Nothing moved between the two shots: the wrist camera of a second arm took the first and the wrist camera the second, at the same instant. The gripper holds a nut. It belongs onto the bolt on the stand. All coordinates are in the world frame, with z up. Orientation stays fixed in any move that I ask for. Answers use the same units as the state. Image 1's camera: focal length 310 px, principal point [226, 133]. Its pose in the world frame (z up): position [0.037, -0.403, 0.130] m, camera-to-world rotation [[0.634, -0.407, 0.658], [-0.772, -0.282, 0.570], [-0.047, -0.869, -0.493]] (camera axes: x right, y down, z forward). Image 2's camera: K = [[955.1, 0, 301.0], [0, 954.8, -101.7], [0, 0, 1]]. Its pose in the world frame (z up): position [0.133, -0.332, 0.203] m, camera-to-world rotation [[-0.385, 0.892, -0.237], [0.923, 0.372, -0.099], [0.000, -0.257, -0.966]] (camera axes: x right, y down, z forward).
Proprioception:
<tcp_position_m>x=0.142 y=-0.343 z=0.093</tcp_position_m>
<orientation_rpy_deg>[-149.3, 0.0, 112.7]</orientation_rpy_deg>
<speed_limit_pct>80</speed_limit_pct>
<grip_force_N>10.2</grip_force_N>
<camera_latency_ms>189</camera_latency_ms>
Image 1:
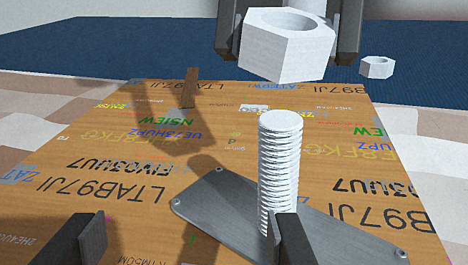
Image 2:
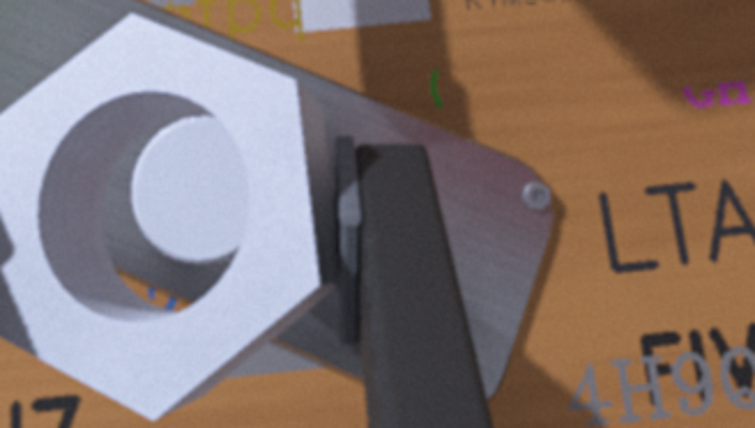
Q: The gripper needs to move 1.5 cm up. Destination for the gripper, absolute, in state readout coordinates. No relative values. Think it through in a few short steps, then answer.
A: Now at x=0.142 y=-0.343 z=0.093
Move by x=0.000 y=0.000 z=0.015
x: 0.142 + 0.000 = 0.142
y: -0.343 + 0.000 = -0.343
z: 0.093 + 0.015 = 0.108
So: x=0.142 y=-0.343 z=0.108
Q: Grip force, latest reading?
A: 10.2 N
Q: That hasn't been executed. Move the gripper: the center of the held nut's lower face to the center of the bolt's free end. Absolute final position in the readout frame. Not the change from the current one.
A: x=0.141 y=-0.345 z=0.069
